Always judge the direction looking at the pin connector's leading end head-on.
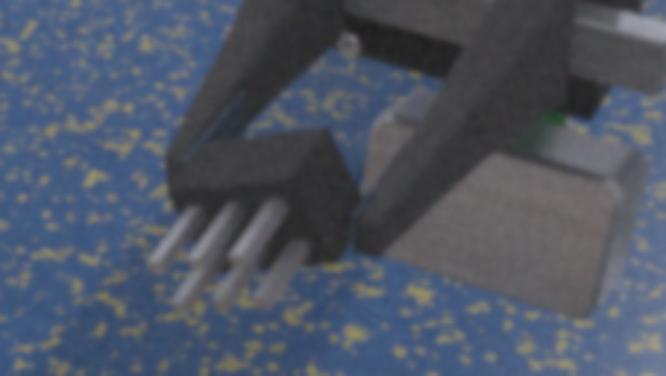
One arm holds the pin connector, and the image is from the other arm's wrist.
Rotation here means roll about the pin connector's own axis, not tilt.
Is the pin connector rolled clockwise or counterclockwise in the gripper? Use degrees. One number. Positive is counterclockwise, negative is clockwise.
+26
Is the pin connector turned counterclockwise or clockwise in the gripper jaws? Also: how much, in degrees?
Counterclockwise, 26°
